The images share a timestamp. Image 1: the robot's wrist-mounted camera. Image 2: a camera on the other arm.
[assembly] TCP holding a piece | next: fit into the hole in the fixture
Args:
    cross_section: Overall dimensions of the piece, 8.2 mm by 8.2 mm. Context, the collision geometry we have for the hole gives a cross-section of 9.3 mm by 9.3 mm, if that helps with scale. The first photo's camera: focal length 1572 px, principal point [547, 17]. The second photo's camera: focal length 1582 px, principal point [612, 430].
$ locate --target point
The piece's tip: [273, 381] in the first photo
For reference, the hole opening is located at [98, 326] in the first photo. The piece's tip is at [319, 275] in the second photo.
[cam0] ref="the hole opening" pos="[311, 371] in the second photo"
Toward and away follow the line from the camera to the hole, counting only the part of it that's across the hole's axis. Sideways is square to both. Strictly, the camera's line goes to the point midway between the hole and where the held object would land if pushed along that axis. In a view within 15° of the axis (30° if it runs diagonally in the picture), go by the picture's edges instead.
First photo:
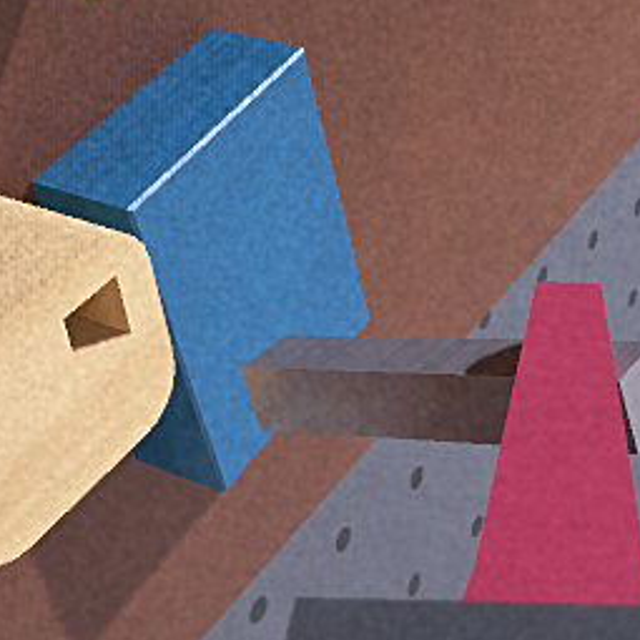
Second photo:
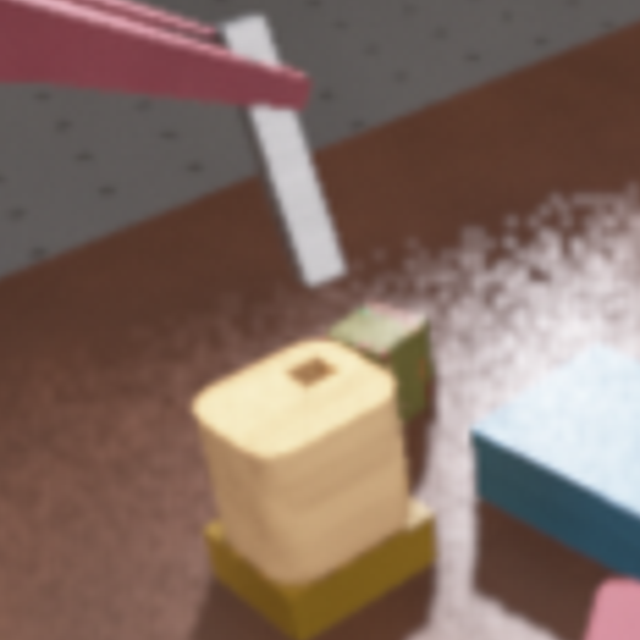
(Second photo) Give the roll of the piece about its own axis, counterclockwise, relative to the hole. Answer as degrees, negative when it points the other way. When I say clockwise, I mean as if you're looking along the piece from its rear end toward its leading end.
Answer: -9
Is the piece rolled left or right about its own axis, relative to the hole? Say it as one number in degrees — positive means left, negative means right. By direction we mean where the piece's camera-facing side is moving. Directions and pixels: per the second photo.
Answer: +9
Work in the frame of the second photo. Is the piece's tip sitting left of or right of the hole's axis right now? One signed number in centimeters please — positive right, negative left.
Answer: +0.50
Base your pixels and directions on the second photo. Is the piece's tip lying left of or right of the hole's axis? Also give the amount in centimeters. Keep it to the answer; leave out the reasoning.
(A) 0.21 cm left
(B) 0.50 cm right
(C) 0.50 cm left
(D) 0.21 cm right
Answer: B
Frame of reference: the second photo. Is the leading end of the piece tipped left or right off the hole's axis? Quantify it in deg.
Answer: right, 8°
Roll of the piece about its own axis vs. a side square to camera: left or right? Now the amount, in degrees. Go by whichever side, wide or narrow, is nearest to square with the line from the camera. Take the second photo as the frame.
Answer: Hard to tell from this view: somewhere between 19° left and 43° right. A closer look or another angle would help.
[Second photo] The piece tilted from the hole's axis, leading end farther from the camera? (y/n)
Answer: no
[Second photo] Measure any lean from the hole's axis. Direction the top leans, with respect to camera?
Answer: Away from the camera.
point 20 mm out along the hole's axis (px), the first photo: [223, 369]
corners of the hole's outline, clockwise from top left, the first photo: [63, 319], [116, 274], [131, 333], [80, 378]
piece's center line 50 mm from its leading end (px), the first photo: [624, 396]
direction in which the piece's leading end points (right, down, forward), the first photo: [-0.82, 0.10, 0.57]
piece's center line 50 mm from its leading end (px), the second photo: [241, 37]
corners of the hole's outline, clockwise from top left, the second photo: [281, 372], [316, 354], [342, 370], [306, 389]
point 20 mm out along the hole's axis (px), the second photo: [297, 292]
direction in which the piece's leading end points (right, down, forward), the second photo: [0.23, 0.89, 0.39]
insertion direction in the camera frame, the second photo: [0.04, 0.81, 0.59]
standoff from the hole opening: 2.39 cm
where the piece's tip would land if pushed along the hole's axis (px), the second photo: [335, 370]
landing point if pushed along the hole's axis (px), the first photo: [124, 331]
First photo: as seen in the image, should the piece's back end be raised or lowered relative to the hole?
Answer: it should be lowered.
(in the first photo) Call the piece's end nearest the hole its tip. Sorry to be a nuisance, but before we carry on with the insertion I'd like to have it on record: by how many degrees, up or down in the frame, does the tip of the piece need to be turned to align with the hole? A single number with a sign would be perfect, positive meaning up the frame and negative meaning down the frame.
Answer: +11°
